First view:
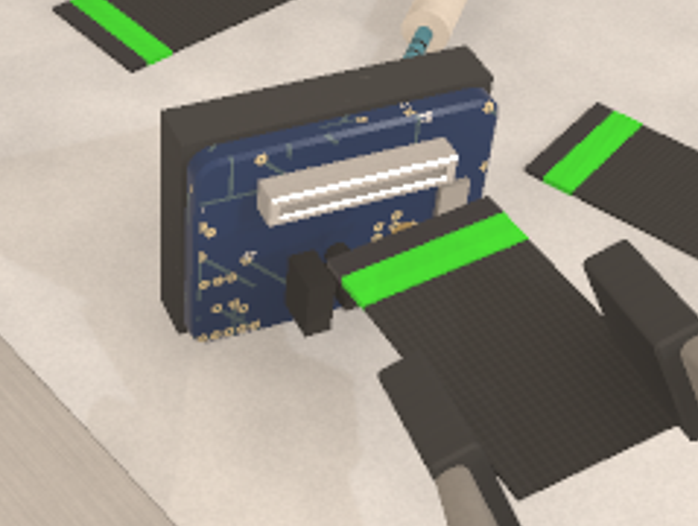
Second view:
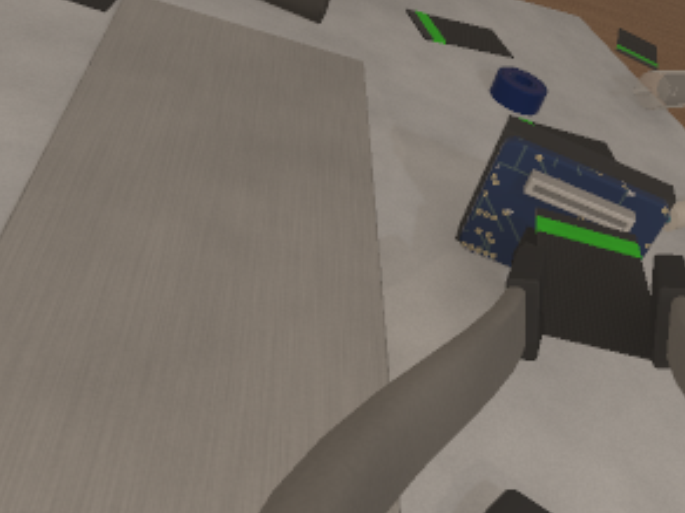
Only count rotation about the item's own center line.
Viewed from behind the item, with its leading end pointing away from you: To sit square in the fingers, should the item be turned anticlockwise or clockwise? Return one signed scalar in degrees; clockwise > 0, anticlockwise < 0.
-19

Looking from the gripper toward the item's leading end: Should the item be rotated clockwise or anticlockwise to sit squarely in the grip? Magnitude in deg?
Anticlockwise, 19°

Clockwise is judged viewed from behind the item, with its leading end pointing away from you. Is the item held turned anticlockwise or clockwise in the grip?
Clockwise
